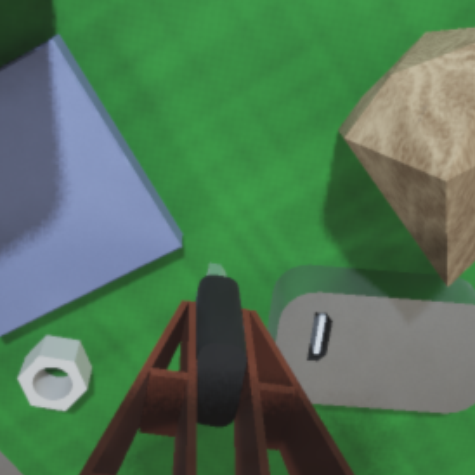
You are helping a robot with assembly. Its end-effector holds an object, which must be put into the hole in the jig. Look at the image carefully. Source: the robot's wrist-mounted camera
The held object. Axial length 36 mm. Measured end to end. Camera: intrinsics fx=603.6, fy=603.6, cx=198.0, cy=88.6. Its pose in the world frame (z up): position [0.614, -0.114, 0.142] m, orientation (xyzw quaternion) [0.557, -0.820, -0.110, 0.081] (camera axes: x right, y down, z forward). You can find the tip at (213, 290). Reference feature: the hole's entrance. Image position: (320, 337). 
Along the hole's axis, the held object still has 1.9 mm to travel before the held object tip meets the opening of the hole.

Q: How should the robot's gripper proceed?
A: Swing the object's tail end 7.0 deg farther from the camera, pivoting on its tip. Roll it 4.2 deg counterclockwise, as seen from its tail end. Move the object 2.36 cm right and 1.98 cm farther from the camera. Then guide it straight in.
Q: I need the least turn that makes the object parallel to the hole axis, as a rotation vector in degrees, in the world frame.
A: [-2, -7, 0]
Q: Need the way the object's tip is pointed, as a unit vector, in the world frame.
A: [-0.12, 0.03, -0.99]
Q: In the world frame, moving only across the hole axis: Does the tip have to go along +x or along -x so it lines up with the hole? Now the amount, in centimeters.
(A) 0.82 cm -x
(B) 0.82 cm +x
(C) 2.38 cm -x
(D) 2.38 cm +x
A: C
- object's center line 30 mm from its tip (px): (216, 365)
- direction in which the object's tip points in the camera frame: [0.01, -0.15, 0.99]
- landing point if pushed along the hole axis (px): (213, 286)
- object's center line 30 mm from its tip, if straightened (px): (218, 382)
